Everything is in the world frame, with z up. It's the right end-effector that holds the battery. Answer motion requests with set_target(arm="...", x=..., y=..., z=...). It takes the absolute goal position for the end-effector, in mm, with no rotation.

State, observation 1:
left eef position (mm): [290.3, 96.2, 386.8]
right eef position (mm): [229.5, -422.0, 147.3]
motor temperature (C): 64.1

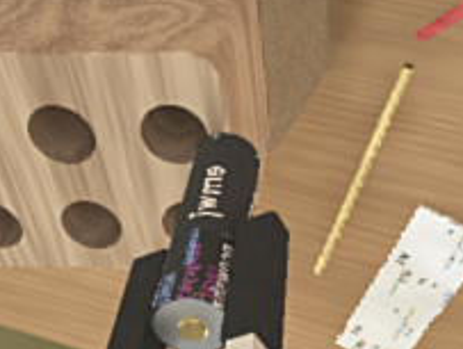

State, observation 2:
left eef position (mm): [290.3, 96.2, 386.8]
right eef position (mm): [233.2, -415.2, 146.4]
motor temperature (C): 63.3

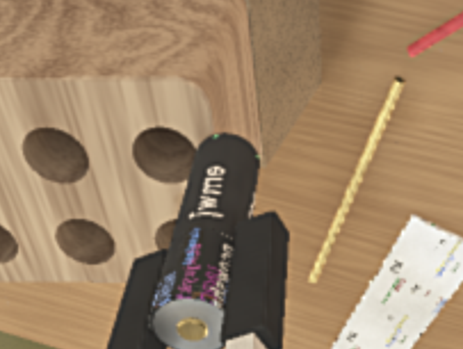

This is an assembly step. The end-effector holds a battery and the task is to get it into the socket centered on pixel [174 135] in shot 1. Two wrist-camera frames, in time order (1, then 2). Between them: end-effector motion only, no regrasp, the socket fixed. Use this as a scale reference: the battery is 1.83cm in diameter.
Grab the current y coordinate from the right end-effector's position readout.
-415.2
